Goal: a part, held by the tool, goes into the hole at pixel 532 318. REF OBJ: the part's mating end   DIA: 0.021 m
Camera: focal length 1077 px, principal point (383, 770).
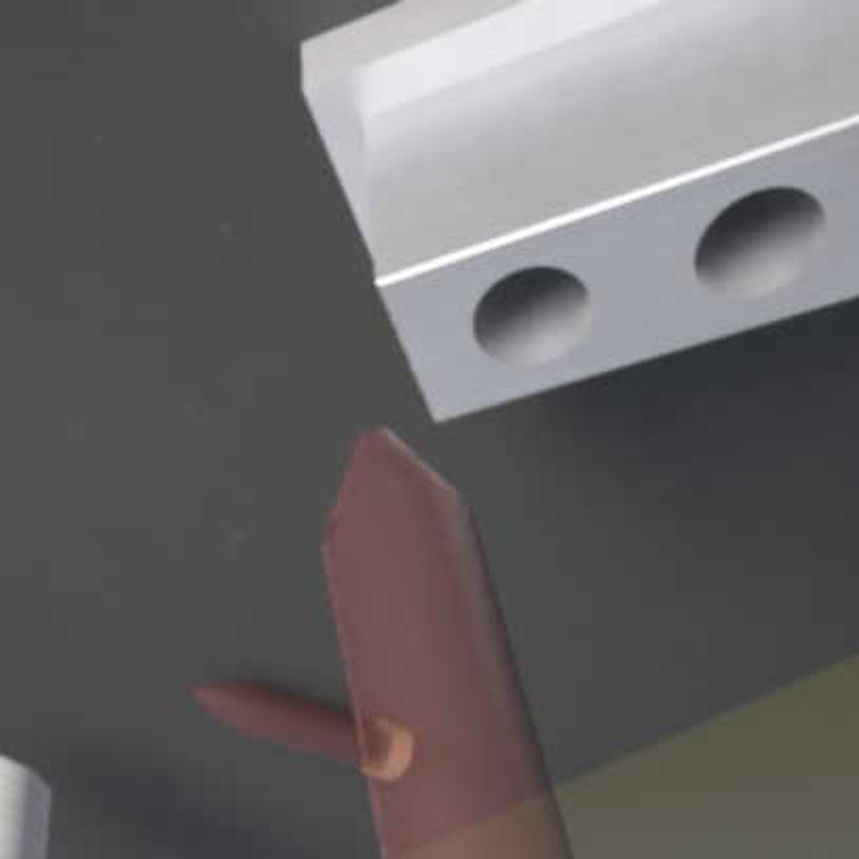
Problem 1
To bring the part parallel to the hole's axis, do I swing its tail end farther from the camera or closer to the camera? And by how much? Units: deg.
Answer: farther, 1°
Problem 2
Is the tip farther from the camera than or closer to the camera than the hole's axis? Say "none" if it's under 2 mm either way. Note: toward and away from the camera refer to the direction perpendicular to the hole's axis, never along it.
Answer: closer
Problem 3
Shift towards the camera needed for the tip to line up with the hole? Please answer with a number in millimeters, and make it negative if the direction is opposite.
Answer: -32.4
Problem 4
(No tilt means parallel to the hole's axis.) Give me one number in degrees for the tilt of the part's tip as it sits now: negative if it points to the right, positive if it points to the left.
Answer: +7°
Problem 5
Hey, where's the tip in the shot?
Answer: (375, 441)
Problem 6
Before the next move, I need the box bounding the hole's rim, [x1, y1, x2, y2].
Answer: [472, 265, 592, 365]
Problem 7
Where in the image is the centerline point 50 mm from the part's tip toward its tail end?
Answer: (445, 731)
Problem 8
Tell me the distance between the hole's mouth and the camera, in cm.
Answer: 22.6 cm
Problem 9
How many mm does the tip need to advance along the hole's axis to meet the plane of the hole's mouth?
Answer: 56.5 mm
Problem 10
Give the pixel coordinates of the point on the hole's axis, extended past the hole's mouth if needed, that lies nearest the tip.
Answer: (572, 552)
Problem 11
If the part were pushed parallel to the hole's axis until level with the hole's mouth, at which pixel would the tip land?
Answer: (358, 190)
